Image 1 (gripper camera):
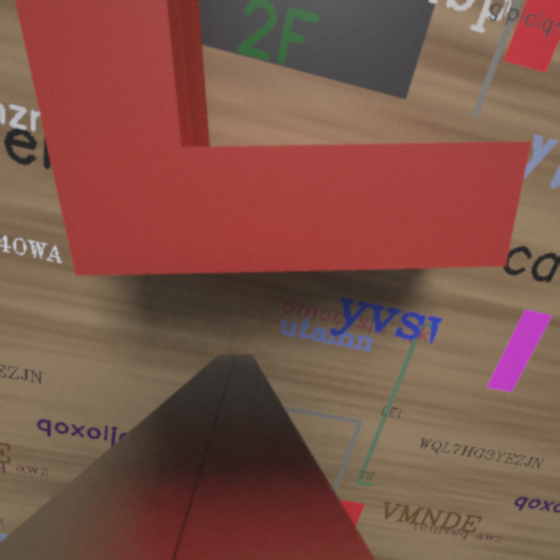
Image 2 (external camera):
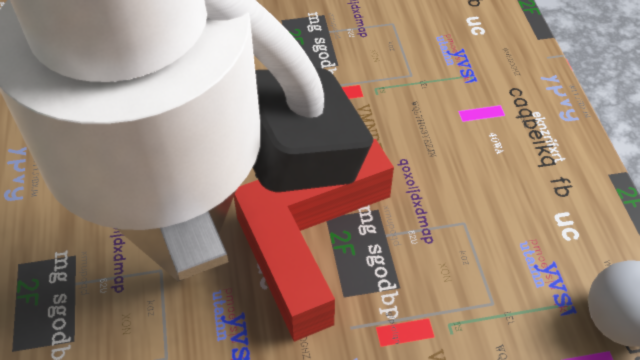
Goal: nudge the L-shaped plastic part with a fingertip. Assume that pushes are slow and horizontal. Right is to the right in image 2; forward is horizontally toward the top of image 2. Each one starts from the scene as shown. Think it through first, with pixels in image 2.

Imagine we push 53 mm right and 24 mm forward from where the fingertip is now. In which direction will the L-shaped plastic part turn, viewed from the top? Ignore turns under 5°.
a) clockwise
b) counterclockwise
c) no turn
Center of mass: [304, 224]
Path: [188, 271] to [301, 229]
Looking along the push, its line passes 1 mm left of the center of mass.
That leaves almost no lever to turn it.
Answer: c

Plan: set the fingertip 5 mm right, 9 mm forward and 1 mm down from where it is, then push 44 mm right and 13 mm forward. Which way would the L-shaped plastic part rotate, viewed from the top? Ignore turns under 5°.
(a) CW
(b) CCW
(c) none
Center of mass: [304, 224]
Path: [200, 256] to [294, 234]
The line of the push goes through the center of mass.
That leaves almost no lever to turn it.
Answer: c

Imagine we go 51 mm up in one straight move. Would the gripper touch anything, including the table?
Path of the gripper's tip: [188, 271] to [171, 209]
Height above the table: 8 mm to 59 mm
Nothing is in the way.
Answer: No
